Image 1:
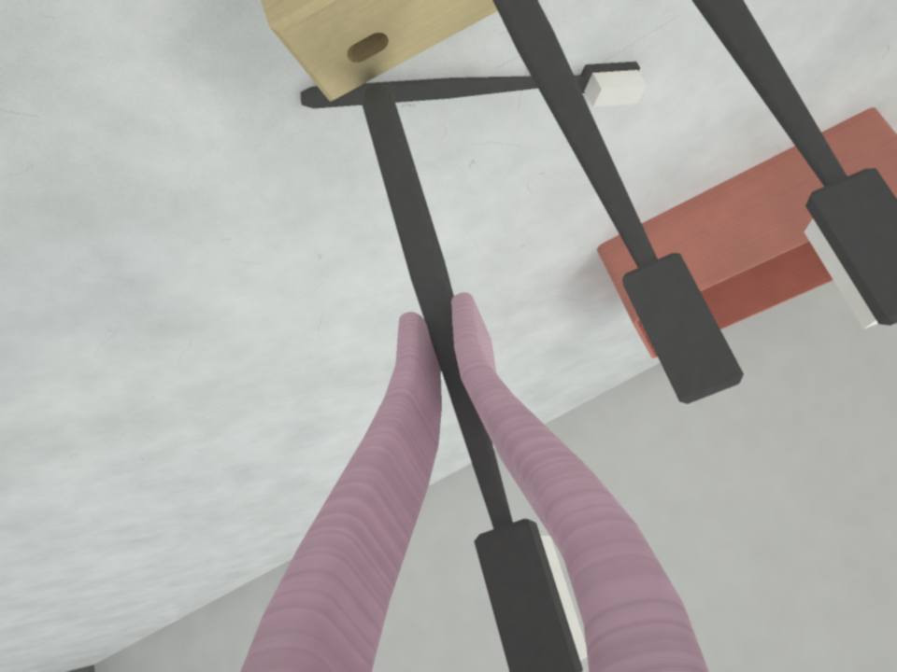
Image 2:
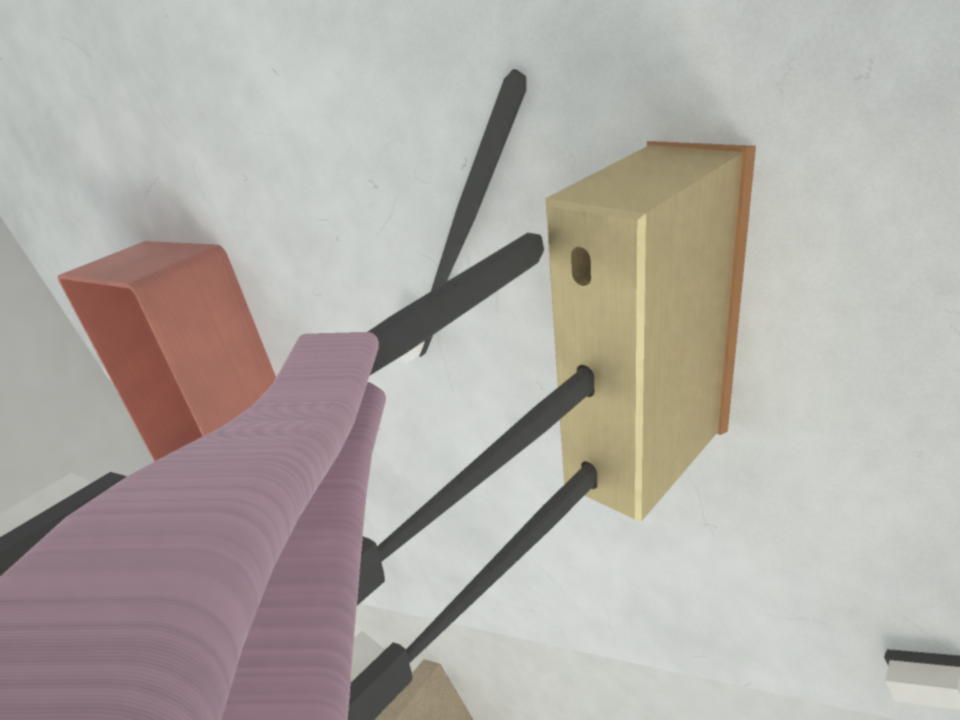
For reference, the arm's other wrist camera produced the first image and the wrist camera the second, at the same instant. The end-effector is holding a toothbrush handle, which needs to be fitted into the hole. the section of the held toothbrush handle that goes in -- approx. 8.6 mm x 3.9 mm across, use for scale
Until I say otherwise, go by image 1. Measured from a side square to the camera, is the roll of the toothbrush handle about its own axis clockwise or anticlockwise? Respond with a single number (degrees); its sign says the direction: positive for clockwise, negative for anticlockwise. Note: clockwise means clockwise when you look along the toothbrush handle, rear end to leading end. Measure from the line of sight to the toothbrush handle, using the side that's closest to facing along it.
-21
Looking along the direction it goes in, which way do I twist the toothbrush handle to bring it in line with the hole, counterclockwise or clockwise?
Twist it 8° clockwise.
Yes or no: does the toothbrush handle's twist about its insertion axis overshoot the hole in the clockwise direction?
No
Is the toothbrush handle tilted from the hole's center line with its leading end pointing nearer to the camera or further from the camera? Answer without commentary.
Further
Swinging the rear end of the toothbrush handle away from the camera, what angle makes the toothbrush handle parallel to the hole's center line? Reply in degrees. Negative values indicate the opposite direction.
6
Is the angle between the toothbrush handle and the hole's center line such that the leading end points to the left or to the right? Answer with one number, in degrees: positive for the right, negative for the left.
3
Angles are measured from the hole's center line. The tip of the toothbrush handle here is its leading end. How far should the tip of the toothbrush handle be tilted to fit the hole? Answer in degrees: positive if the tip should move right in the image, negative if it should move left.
-3°
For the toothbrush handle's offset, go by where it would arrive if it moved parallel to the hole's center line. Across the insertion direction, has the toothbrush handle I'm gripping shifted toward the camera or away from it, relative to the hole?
It has shifted away from the camera.
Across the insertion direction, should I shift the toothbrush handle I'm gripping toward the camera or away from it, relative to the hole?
I should shift it toward the camera.
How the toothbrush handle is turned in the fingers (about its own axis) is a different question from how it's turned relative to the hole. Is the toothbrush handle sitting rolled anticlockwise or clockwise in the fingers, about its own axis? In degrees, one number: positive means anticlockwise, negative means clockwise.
10
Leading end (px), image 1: (374, 88)
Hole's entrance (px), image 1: (367, 47)
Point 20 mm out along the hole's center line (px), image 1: (393, 113)
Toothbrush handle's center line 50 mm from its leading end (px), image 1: (421, 247)
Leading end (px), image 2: (539, 243)
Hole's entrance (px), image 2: (581, 266)
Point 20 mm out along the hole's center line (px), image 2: (532, 298)
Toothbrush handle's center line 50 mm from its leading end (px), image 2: (416, 323)
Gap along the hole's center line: 0.3 mm
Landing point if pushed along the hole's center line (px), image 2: (540, 243)
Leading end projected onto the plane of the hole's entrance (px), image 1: (373, 87)
